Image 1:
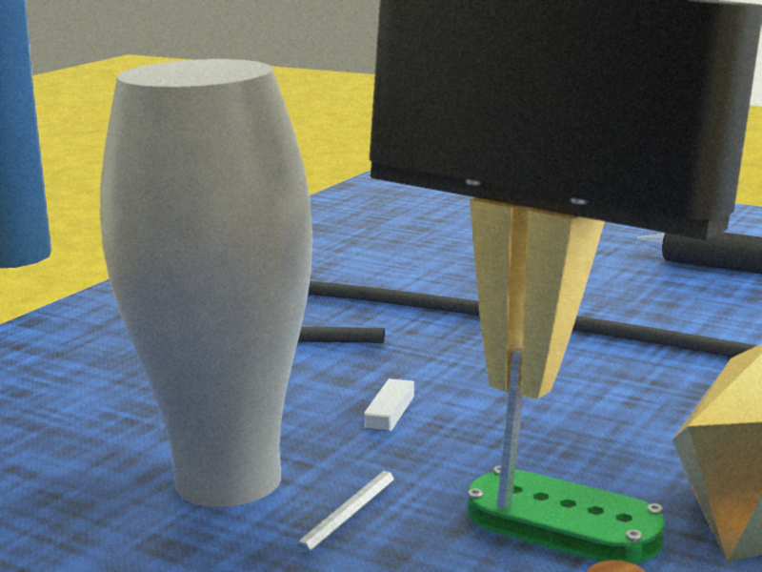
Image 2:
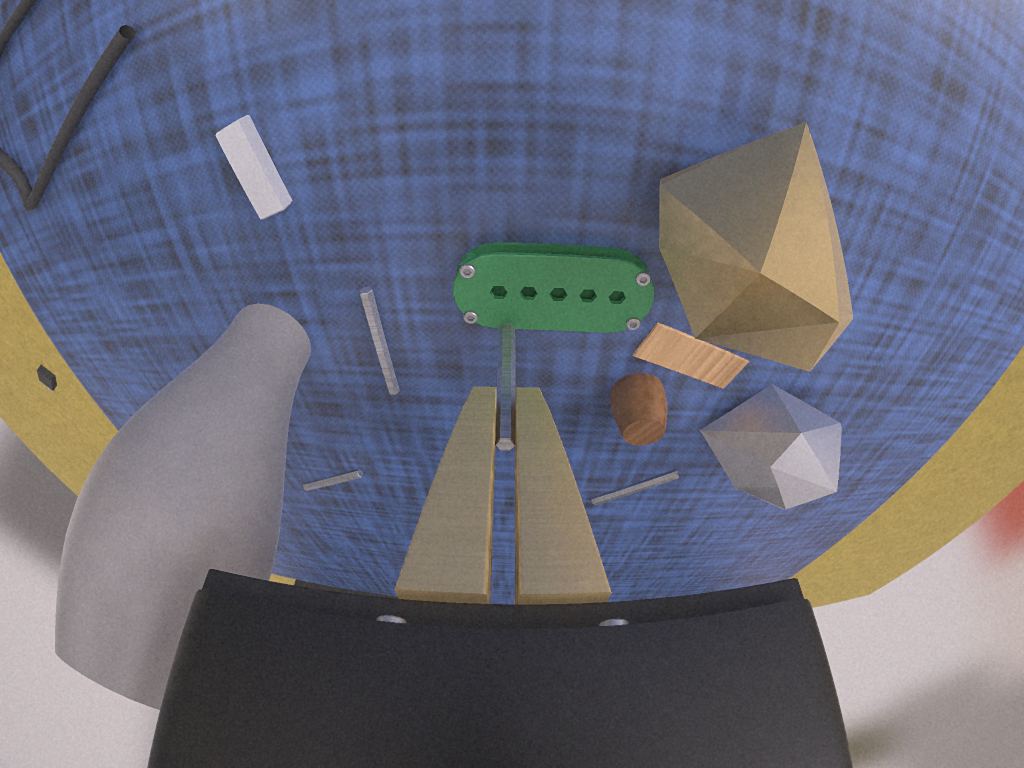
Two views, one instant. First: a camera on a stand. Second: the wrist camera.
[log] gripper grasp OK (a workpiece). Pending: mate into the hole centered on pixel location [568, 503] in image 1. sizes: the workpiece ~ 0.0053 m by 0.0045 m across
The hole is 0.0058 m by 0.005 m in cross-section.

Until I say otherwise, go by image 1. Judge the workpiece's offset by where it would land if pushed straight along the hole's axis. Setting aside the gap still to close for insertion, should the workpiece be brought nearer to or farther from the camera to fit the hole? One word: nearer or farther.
farther
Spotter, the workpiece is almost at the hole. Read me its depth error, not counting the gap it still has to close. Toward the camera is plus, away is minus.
+5.4 mm
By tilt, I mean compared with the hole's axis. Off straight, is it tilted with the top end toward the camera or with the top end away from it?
Top away
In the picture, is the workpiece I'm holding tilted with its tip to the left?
Yes
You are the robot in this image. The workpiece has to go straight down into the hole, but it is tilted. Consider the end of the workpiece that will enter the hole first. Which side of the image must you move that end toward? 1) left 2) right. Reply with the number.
2
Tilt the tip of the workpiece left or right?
Right
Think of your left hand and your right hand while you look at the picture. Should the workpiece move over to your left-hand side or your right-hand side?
It should move over to the right-hand side.
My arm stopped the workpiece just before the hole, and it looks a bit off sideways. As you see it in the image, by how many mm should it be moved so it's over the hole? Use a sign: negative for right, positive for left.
-20.3 mm
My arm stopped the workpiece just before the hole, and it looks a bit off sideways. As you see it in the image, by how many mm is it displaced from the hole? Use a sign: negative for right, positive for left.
+20.3 mm
